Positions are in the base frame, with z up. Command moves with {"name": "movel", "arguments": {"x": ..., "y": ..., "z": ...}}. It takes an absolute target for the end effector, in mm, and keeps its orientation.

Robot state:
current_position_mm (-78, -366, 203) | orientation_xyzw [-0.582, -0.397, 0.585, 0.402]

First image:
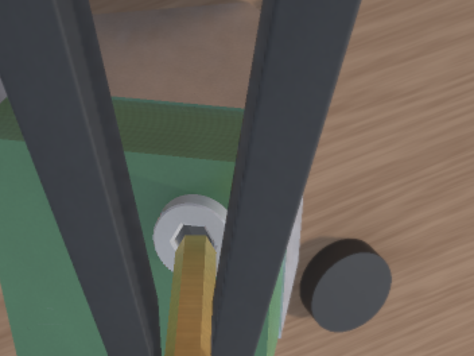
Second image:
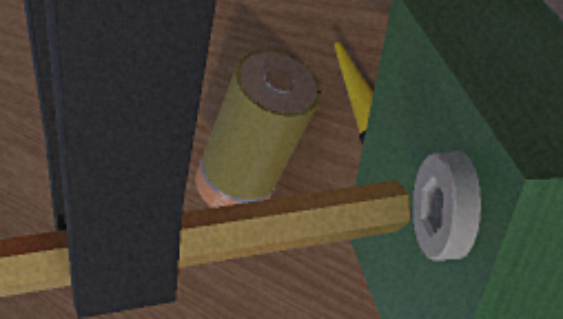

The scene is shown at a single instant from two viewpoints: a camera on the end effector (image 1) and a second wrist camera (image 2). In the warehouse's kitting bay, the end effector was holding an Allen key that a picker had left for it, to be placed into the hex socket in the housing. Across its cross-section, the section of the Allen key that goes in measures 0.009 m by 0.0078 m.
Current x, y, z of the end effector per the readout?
(-78, -366, 203)

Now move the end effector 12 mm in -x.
{"name": "movel", "arguments": {"x": -90, "y": -366, "z": 203}}
